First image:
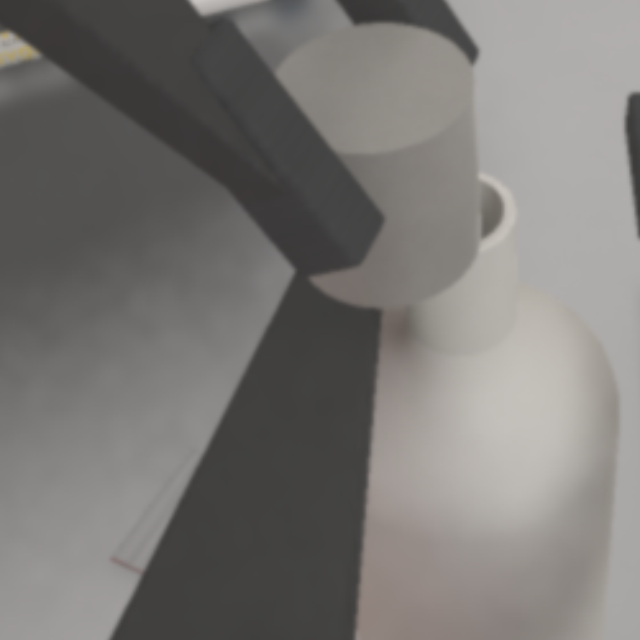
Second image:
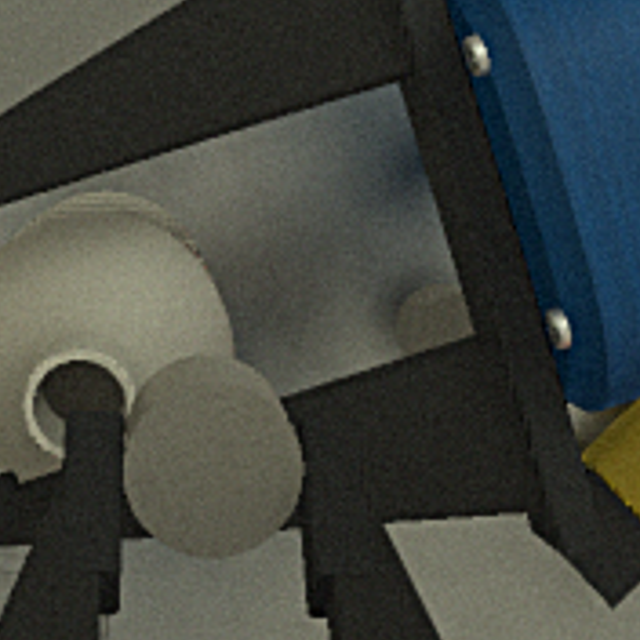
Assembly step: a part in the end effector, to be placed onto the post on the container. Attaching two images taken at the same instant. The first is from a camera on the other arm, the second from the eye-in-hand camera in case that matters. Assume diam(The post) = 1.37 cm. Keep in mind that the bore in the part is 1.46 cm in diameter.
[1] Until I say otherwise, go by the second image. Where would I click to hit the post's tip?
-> (79, 406)
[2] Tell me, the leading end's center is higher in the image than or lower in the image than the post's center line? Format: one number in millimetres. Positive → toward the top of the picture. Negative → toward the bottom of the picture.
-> -1.4
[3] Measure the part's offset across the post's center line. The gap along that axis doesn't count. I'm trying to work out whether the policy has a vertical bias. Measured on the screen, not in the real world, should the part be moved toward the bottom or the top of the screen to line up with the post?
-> Top
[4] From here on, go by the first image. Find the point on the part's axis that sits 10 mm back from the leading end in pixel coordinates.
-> (381, 165)
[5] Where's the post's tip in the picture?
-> (455, 209)
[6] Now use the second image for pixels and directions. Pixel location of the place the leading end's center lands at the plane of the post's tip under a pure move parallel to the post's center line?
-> (203, 417)
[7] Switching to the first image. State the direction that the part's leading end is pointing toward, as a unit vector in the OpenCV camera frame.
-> [0.01, 0.77, 0.64]
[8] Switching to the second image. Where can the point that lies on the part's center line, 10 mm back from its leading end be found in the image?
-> (209, 451)
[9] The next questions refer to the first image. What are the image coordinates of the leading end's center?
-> (390, 238)
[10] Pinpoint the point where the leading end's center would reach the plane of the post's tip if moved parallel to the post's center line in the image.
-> (397, 303)
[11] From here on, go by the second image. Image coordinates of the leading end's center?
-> (206, 433)
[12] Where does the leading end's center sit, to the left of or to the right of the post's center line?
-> right
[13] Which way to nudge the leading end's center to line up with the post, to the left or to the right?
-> left
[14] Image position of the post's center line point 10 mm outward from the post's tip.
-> (76, 422)
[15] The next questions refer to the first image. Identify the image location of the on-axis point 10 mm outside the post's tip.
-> (451, 145)
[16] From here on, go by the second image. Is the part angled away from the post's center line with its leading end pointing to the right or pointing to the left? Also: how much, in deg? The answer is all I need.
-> 0°
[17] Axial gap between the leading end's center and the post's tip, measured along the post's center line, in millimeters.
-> 9.9 mm
